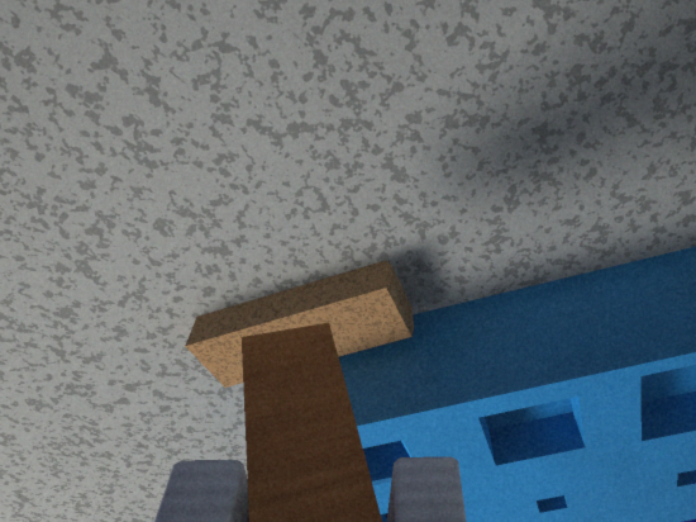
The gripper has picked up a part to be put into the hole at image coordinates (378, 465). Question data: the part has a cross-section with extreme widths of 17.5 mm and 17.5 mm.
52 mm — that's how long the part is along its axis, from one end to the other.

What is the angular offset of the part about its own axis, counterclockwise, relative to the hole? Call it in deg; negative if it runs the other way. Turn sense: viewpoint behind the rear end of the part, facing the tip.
-20.8

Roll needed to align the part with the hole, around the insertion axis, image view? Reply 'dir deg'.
ccw 20.8

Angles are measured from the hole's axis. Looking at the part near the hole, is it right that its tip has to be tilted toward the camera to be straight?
Yes

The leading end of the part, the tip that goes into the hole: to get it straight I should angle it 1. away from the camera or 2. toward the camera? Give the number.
2

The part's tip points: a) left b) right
a

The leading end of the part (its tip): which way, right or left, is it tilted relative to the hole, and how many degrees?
Left, 14.3°

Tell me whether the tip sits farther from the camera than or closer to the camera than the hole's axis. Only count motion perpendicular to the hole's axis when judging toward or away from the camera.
Closer
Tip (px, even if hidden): (288, 357)
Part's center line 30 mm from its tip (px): (307, 485)
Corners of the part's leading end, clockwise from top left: (247, 336), (323, 323), (324, 375), (254, 389)
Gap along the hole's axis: 3.9 mm
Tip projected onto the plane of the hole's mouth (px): (291, 342)
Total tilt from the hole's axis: 16.1°
